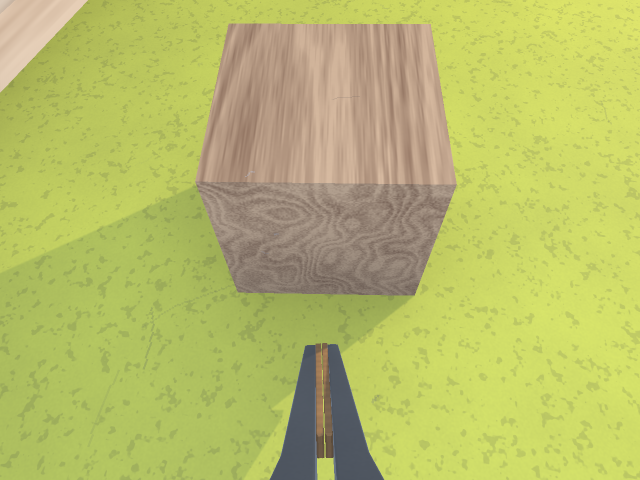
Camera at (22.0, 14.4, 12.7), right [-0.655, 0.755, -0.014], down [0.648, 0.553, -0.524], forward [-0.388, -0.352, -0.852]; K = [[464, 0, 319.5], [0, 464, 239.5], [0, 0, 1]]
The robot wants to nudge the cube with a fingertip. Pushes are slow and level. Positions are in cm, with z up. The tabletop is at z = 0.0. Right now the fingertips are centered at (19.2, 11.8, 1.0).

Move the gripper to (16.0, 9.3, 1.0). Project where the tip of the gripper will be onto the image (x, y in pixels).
(328, 220)

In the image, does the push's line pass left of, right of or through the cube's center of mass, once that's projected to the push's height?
Through it

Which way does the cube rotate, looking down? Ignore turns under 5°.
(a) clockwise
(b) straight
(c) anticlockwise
b

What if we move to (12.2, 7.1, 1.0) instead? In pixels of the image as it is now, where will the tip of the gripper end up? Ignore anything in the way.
(350, 117)

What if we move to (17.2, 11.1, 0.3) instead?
(349, 291)
